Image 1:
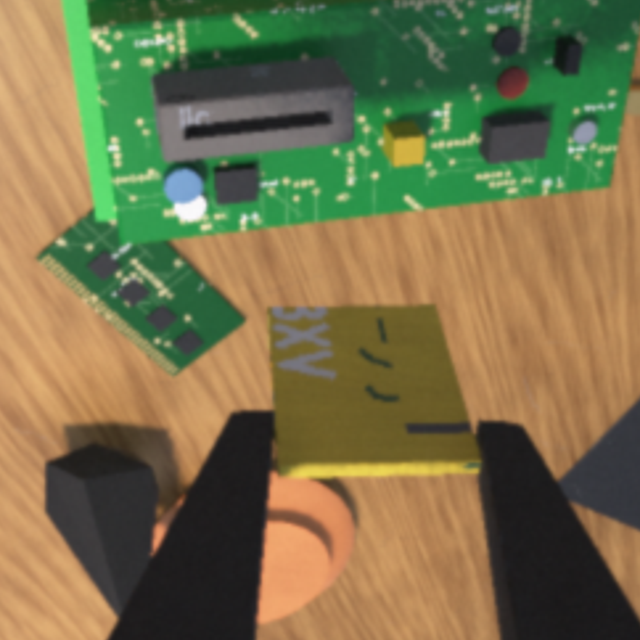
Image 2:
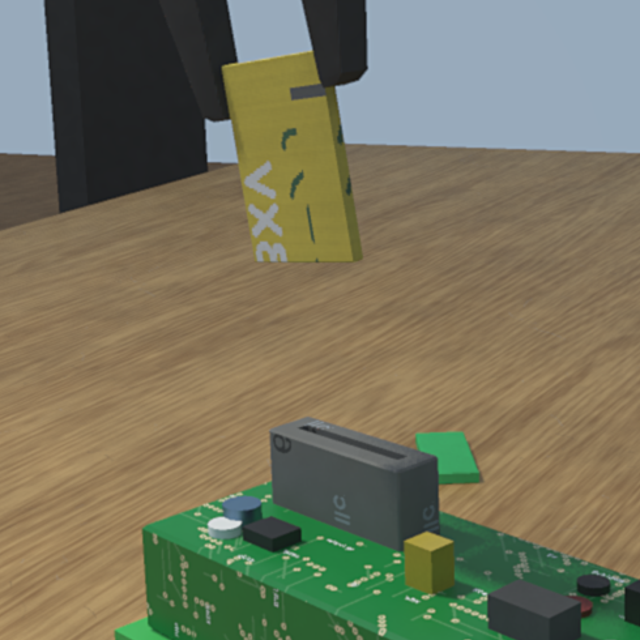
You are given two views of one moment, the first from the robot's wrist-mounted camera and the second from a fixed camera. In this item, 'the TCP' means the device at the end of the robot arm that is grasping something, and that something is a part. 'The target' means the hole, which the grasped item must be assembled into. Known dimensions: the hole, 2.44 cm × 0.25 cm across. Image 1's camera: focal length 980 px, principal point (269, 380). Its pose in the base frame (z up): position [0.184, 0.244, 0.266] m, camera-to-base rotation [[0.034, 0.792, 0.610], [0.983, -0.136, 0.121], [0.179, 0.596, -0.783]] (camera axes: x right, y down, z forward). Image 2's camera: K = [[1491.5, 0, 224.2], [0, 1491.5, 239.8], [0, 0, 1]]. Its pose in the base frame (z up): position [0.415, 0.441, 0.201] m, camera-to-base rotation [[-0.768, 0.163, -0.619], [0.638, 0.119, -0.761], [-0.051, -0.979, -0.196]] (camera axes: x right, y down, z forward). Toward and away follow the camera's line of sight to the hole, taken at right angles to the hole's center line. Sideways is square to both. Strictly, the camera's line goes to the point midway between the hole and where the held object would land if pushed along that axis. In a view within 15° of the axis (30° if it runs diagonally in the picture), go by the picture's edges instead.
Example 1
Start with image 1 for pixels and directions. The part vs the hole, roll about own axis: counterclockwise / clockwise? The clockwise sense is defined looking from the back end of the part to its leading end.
Clockwise
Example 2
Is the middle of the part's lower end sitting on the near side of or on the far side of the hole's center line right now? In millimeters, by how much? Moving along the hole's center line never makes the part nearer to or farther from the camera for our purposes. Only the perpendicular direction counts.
Far side, 15.8 mm
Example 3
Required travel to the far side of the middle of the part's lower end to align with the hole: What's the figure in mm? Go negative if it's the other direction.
-15.8
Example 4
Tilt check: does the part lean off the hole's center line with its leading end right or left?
Right
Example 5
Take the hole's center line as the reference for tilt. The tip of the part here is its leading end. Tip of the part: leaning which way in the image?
Right
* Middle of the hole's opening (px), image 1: (259, 124)
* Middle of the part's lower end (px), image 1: (351, 311)
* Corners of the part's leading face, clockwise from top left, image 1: (267, 306), (435, 303), (433, 315), (267, 318)
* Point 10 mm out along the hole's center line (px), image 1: (270, 150)
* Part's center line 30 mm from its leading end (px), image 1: (377, 458)
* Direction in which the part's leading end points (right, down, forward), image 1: [-0.04, -0.64, 0.77]
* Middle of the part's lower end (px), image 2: (307, 261)
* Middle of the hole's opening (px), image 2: (350, 441)
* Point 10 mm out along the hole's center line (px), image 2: (348, 385)
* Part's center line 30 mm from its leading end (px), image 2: (275, 70)
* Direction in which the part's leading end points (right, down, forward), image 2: [0.17, 0.98, 0.11]
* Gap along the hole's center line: 34.8 mm
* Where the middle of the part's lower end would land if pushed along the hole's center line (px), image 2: (315, 473)
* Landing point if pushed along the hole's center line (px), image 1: (301, 200)
